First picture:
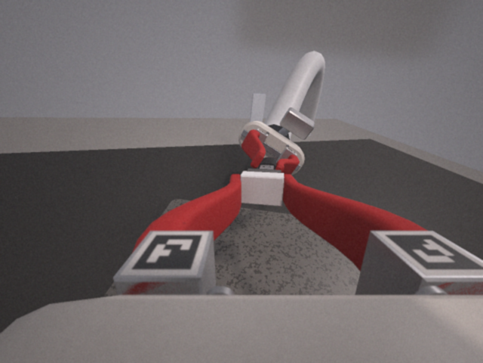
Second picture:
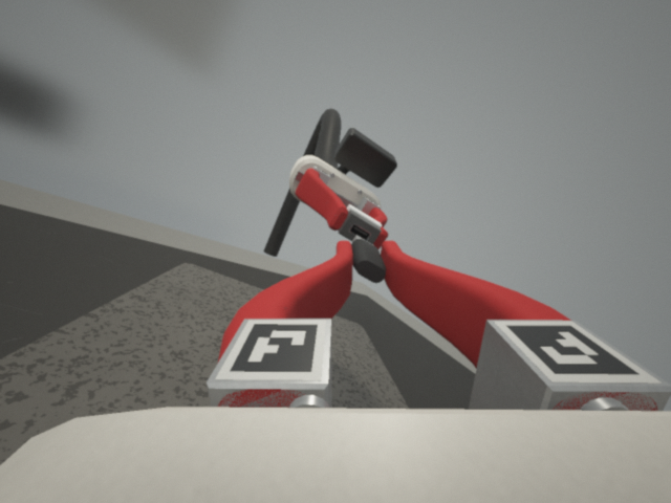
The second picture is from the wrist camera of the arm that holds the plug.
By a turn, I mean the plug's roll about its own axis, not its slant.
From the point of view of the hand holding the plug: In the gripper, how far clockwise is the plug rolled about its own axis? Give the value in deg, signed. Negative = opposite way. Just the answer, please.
+31.2
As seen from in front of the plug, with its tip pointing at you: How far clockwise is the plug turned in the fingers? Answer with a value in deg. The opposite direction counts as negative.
-31.2
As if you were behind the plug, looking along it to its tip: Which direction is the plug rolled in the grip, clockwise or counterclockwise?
Clockwise
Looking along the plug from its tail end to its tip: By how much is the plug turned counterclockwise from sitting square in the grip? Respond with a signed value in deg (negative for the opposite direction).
-31.2
